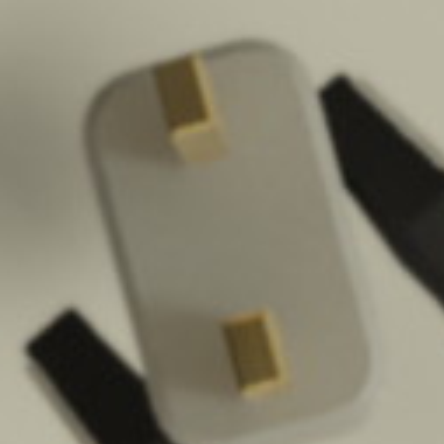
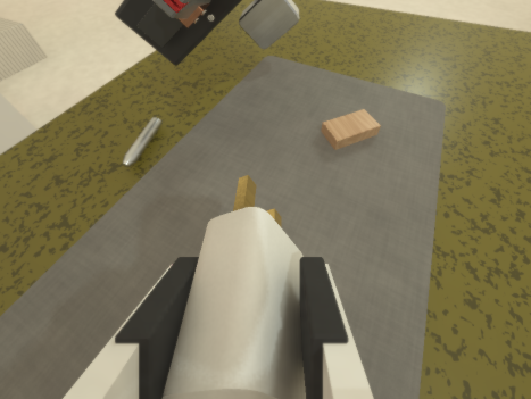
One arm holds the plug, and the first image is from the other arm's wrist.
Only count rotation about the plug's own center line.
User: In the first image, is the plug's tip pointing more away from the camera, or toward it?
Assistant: Toward
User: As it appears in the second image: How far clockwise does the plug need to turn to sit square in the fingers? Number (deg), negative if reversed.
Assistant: 25
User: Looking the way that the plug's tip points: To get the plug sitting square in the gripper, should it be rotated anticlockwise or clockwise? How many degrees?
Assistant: 25 deg clockwise
